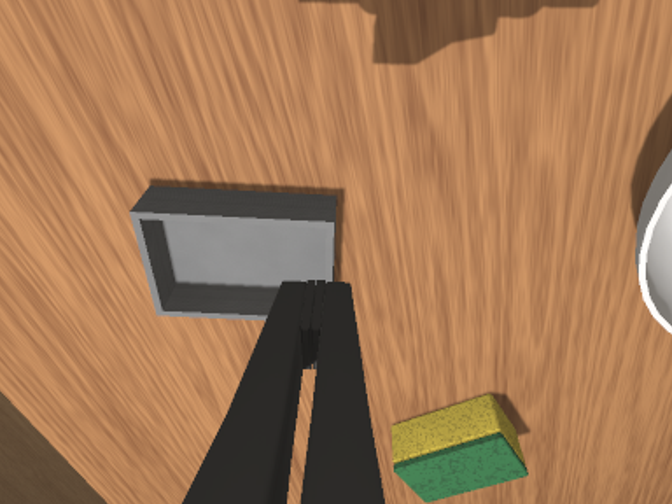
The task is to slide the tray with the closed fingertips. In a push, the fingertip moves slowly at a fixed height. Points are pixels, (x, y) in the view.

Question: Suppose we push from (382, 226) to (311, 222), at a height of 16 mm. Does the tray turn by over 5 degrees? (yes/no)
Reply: yes
